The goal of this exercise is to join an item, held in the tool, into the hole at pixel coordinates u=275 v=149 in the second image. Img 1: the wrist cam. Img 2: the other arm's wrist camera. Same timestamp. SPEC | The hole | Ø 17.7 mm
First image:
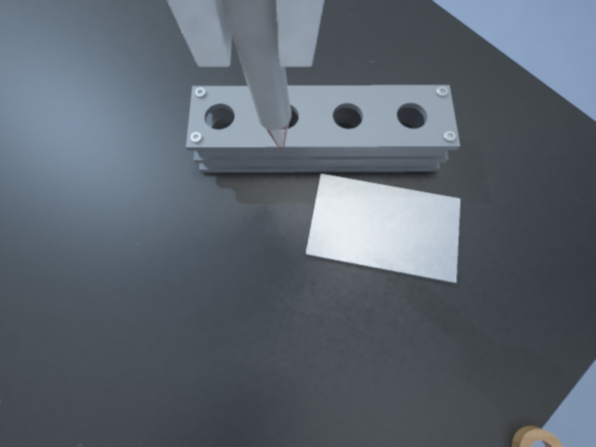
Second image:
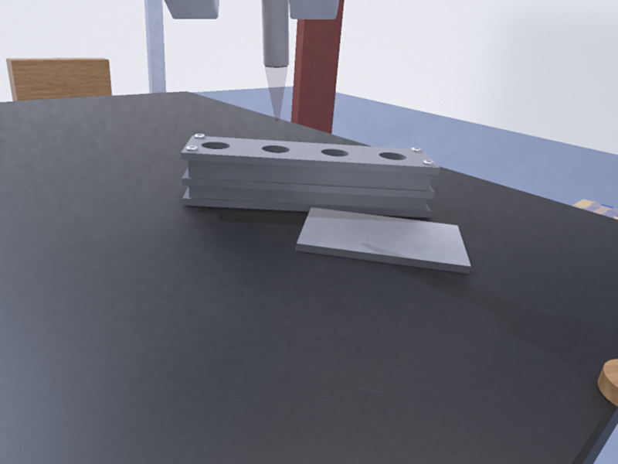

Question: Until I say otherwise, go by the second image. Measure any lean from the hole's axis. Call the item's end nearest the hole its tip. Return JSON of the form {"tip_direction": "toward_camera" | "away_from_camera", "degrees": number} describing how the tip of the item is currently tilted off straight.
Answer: {"tip_direction": "away_from_camera", "degrees": 3}
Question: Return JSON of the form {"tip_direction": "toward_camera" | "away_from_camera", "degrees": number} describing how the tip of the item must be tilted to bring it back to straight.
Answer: {"tip_direction": "toward_camera", "degrees": 3}
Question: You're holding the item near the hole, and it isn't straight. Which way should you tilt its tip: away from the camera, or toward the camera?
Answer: toward
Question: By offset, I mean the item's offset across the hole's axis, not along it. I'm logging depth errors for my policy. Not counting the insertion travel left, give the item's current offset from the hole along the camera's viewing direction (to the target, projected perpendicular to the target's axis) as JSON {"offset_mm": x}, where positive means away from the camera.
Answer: {"offset_mm": -35}
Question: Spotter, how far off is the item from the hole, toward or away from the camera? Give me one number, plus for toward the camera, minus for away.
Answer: +35 mm
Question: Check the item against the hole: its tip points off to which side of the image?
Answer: Right
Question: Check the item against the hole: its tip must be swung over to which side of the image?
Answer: Left
